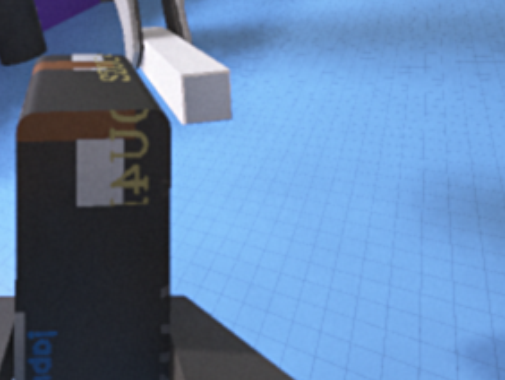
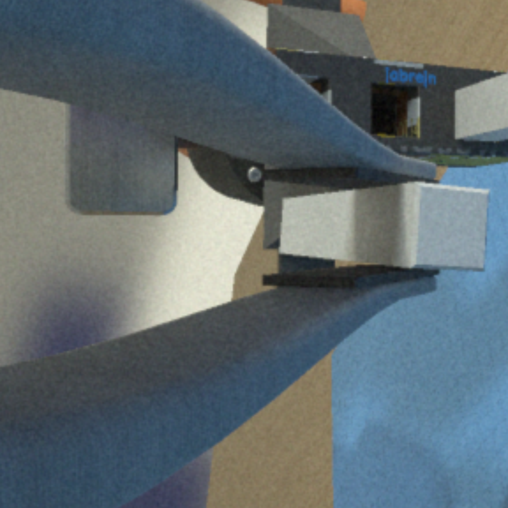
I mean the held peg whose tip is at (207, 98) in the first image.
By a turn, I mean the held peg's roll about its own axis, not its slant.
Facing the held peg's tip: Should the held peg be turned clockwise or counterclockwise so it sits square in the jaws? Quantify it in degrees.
4° clockwise
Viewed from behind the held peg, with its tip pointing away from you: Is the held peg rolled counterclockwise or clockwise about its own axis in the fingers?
Clockwise
